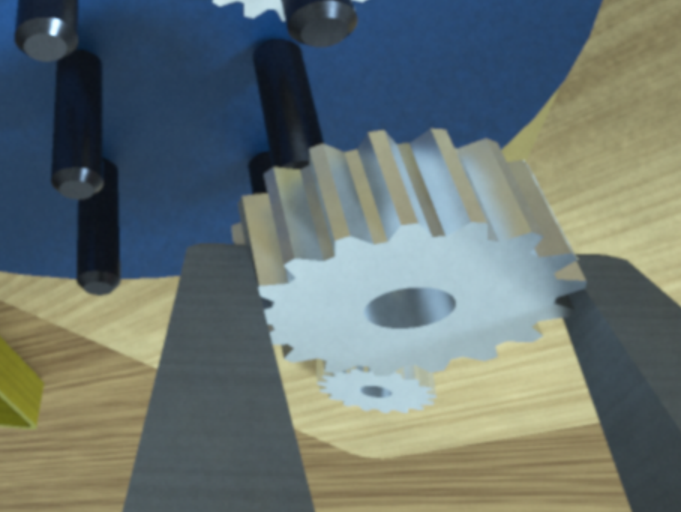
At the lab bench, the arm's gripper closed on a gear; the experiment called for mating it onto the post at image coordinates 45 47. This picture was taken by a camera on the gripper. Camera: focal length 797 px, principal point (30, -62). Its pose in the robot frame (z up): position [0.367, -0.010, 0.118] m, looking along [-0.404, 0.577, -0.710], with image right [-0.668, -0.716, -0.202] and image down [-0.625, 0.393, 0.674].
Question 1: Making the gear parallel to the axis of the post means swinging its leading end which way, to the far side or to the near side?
near side
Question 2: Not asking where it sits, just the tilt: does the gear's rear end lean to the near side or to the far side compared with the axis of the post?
near side
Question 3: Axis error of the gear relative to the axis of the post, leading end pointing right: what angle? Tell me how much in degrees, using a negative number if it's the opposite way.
-2
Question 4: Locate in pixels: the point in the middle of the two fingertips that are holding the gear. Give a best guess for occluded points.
(397, 255)
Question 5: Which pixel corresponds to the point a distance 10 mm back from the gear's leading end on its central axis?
(406, 299)
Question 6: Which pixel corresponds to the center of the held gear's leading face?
(379, 218)
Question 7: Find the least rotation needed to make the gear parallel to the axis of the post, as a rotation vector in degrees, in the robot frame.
[-3, -1, 0]
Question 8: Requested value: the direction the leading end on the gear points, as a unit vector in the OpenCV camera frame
[0.04, -0.64, 0.77]
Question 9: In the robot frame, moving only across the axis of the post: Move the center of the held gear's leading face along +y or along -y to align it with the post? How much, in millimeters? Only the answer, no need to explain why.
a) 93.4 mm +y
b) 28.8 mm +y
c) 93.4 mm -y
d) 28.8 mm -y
b
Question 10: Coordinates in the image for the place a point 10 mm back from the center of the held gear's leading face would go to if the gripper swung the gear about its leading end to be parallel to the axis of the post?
(402, 300)
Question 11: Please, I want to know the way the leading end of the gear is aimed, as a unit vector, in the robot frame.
[0.06, 0.17, -0.98]
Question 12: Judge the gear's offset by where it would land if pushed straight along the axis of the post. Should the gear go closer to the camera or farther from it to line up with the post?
Closer
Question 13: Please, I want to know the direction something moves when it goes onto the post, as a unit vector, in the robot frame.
[0.08, 0.12, -0.99]
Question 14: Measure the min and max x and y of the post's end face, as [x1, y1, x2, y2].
[23, 33, 66, 61]
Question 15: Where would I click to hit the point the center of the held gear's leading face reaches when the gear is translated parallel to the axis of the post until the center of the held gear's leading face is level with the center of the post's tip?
(338, 72)
